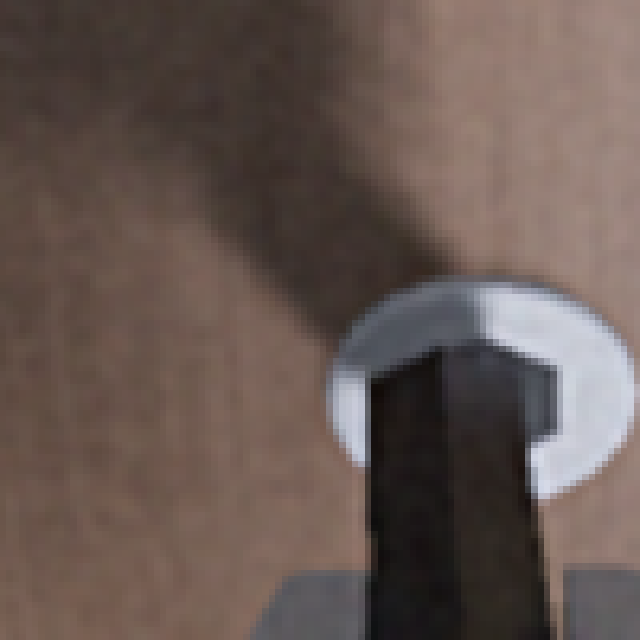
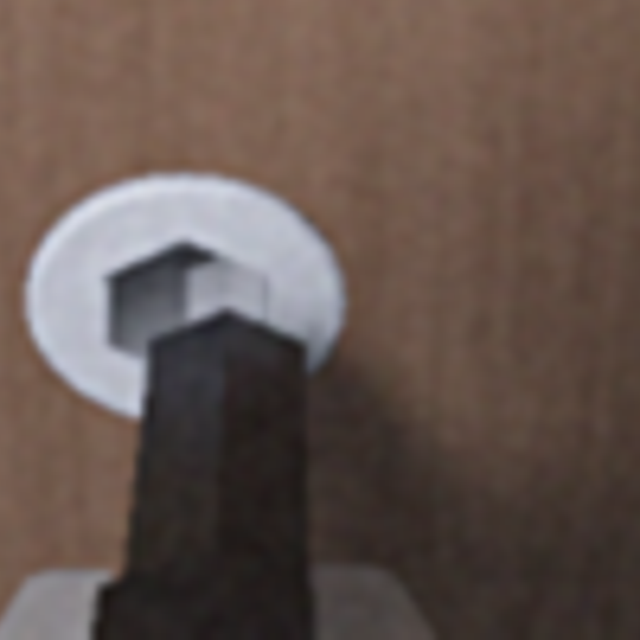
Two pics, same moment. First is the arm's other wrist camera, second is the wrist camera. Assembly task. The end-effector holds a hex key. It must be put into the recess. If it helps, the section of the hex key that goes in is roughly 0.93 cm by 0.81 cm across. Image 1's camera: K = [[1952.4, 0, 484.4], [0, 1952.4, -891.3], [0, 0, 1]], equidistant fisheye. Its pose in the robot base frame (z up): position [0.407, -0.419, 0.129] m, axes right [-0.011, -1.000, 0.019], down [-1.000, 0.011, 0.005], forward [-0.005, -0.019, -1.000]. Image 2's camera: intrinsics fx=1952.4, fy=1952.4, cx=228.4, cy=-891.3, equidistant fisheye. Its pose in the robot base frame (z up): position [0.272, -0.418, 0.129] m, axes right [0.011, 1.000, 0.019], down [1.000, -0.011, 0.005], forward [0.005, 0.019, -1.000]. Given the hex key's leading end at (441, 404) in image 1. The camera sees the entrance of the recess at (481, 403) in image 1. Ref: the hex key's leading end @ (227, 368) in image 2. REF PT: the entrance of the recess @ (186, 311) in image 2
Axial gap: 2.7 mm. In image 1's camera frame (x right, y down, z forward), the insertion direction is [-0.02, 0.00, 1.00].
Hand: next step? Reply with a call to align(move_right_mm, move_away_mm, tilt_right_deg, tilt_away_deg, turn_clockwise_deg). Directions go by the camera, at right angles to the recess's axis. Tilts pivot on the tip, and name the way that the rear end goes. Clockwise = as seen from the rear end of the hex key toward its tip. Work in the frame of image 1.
align(2.1, 2.0, -3, 0, 0)
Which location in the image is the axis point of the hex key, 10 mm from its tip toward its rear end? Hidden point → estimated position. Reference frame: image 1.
(451, 522)
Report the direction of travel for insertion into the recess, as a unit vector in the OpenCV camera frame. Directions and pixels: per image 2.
[-0.02, 0.00, 1.00]
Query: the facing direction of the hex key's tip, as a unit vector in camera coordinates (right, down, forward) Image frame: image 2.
[0.02, 0.00, 1.00]
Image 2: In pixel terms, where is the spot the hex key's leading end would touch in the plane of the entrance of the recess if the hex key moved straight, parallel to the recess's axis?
(226, 340)
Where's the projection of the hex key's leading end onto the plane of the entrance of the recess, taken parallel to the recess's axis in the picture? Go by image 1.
(441, 375)
